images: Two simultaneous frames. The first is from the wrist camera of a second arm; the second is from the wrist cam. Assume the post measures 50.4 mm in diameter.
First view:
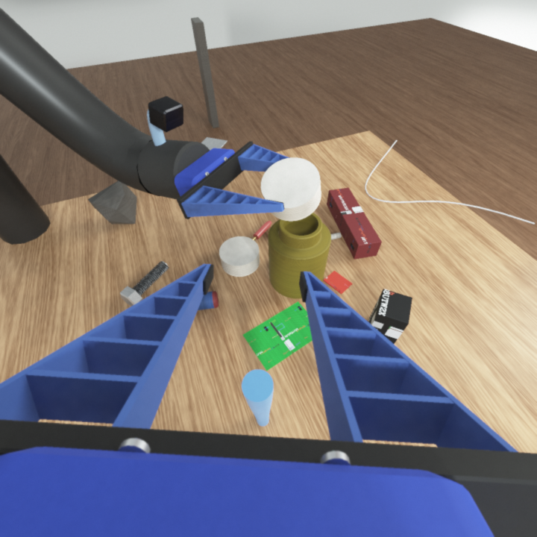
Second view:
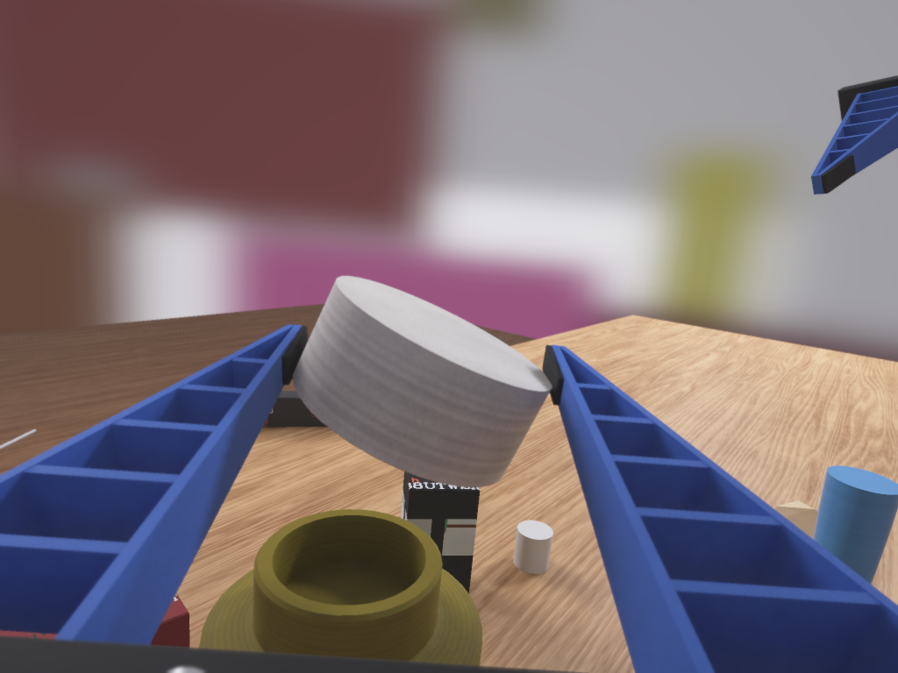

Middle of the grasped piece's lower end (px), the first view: (293, 196)
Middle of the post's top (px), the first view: (300, 223)
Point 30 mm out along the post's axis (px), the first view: (302, 202)
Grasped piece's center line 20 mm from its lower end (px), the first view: (290, 185)
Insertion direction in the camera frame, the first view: [0.02, 0.63, 0.78]
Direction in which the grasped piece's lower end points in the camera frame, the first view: [0.20, 0.34, 0.92]
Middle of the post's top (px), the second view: (350, 554)
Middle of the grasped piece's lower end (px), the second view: (401, 417)
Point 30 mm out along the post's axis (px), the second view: (356, 452)
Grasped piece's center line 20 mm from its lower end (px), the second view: (437, 347)
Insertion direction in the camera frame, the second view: [-0.09, 0.97, 0.21]
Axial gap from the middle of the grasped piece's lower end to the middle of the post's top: 43 mm
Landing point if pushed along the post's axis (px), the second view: (390, 570)
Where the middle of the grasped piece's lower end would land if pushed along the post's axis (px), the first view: (291, 227)
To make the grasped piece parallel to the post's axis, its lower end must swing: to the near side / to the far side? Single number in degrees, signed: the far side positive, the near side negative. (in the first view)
-20
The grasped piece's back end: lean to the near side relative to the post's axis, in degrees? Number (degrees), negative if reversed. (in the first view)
20
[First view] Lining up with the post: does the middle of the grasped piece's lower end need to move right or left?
Right
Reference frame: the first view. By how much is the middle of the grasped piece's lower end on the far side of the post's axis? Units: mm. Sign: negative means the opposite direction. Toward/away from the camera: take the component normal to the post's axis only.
-8
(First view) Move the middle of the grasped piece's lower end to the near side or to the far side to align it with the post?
Far side
